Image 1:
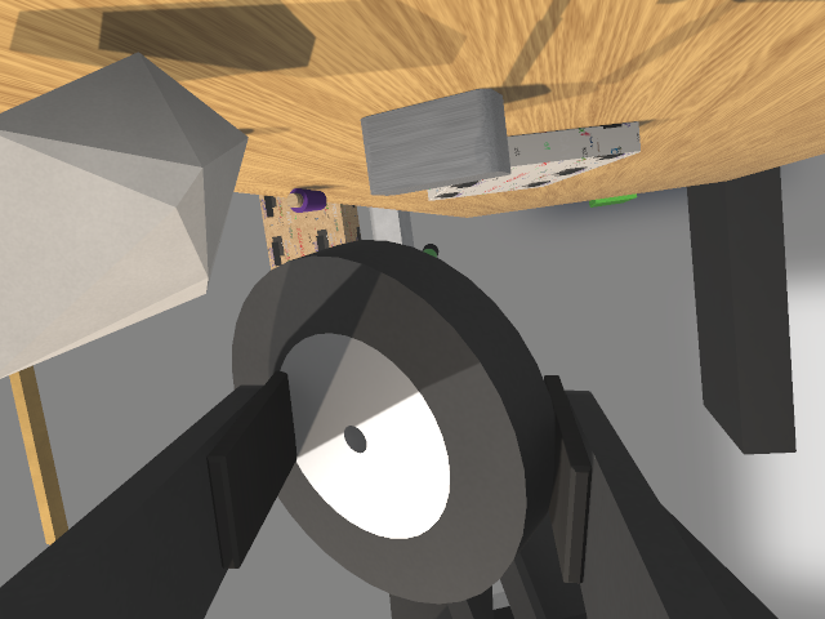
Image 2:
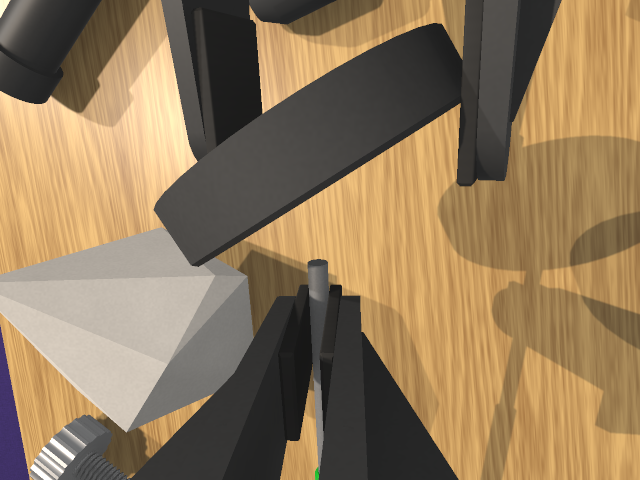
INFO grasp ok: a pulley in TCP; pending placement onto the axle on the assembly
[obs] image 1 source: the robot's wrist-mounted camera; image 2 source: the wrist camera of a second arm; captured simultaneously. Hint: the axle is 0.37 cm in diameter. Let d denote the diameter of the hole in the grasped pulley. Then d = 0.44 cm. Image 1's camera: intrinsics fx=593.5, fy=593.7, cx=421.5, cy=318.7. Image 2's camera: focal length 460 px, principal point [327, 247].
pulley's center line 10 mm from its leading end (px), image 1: [358, 437]
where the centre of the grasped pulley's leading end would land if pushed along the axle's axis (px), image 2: [334, 263]
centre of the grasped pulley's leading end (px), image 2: [331, 182]
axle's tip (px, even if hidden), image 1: [391, 372]
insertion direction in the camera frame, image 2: [0.04, 0.95, 0.31]
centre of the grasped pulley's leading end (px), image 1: [399, 407]
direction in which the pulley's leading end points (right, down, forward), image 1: [0.58, -0.32, 0.75]

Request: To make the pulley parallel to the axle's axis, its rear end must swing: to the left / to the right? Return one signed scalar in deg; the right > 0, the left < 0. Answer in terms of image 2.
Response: 30
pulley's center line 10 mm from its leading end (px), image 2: [300, 131]
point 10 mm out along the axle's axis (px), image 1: [383, 396]

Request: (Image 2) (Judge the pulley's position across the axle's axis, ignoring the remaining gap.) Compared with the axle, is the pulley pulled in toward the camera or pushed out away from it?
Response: Pulled in

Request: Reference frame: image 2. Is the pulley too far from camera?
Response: No
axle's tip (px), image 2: [317, 262]

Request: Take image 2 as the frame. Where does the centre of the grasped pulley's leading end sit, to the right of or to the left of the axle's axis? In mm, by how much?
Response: right, 3.1 mm

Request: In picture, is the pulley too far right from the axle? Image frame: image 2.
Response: Yes

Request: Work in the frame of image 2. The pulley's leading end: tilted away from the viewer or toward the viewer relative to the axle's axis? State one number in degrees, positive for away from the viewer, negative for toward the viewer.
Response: -10

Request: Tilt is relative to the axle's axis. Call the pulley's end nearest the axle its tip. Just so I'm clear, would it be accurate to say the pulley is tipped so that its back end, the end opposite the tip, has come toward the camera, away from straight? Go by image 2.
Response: No
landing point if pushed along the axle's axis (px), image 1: [409, 371]

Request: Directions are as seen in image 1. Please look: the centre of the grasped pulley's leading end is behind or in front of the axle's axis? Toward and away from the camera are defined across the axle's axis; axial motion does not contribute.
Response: in front
